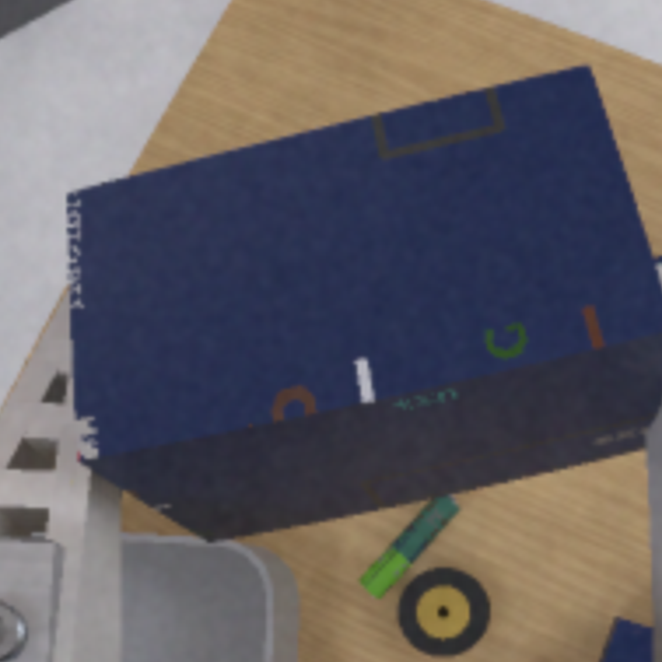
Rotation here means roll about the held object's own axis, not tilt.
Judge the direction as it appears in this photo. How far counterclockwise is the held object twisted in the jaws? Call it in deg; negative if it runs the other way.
10
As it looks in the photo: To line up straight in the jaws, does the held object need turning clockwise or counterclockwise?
clockwise
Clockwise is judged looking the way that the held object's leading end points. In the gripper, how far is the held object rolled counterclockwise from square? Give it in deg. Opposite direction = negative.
10
